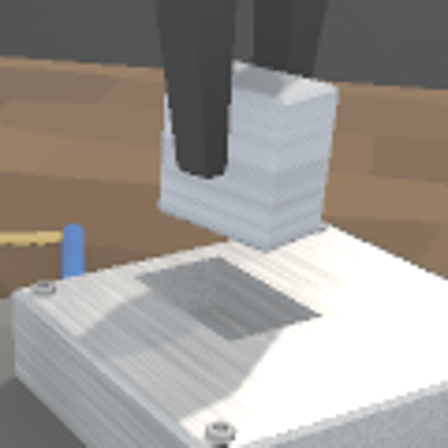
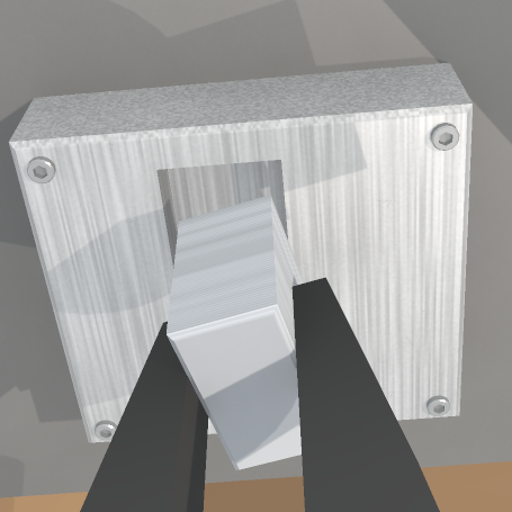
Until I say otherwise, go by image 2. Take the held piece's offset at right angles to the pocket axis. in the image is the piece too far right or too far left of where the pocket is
too far right
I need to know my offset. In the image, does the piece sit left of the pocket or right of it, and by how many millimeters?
Right of it, 5 mm
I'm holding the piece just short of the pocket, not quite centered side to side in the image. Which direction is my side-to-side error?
Rightward.
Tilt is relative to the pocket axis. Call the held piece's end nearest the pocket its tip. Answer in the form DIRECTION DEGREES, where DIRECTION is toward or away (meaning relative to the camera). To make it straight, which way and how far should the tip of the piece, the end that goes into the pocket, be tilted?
away 2
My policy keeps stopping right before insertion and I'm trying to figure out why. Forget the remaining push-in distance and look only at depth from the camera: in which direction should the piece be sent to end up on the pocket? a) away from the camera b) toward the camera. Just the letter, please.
a
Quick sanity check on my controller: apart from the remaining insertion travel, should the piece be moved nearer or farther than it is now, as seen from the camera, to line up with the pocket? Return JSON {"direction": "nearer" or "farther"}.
{"direction": "farther"}
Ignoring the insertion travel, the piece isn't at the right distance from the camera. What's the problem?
It's too close to the camera.
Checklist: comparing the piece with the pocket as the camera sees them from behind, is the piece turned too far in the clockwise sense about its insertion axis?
No
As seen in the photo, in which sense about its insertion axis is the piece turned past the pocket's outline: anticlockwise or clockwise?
anticlockwise
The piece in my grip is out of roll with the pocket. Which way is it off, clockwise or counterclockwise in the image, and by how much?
Counterclockwise, by 13°.
